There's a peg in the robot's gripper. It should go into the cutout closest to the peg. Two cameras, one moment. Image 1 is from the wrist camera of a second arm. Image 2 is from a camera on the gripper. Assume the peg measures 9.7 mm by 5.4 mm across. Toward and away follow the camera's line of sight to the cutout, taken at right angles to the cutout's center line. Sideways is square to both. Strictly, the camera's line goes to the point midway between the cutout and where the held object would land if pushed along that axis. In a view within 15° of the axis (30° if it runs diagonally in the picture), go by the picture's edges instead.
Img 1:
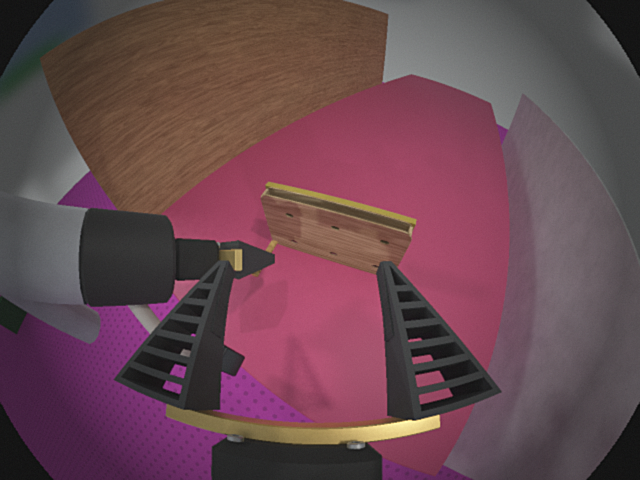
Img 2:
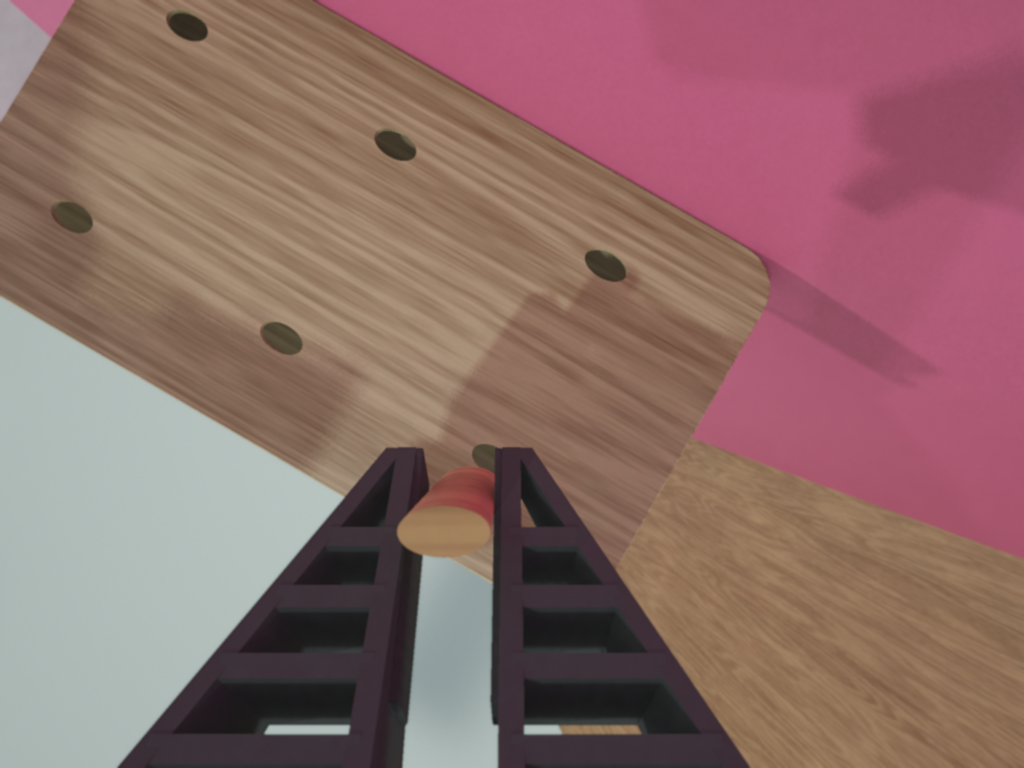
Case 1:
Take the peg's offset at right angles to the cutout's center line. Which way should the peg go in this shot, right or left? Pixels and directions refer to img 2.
It should go right.

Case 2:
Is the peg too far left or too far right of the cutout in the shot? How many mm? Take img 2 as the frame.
Left, 3 mm

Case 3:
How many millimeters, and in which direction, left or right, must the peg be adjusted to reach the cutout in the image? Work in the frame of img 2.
3 mm, right

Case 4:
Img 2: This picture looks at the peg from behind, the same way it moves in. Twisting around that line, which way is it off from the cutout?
Counterclockwise.

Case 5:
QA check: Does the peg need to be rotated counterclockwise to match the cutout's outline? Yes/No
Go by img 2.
No
